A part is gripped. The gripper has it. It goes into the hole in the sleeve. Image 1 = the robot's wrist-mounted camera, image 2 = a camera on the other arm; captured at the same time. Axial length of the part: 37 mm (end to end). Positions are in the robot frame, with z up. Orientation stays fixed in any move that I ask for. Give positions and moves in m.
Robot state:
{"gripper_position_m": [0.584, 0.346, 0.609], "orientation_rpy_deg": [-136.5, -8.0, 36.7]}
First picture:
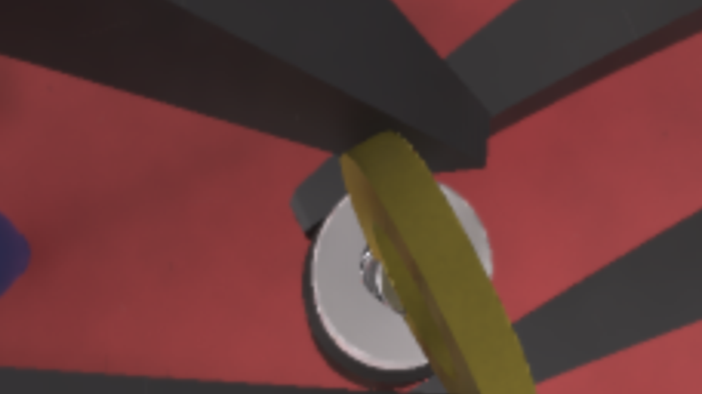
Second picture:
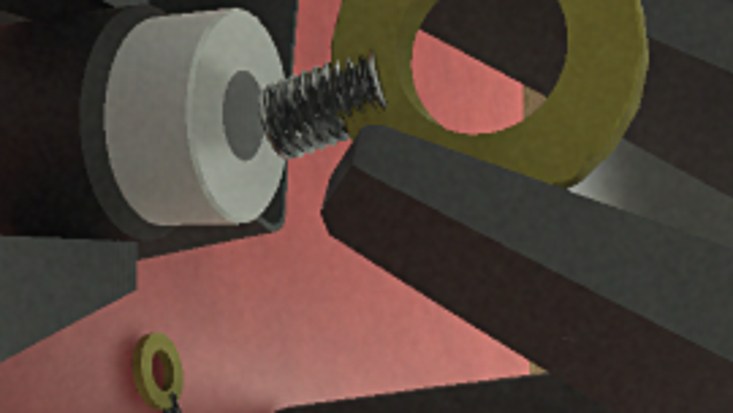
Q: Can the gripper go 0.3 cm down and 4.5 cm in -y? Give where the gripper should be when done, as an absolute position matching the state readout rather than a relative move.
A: [0.584, 0.301, 0.606]
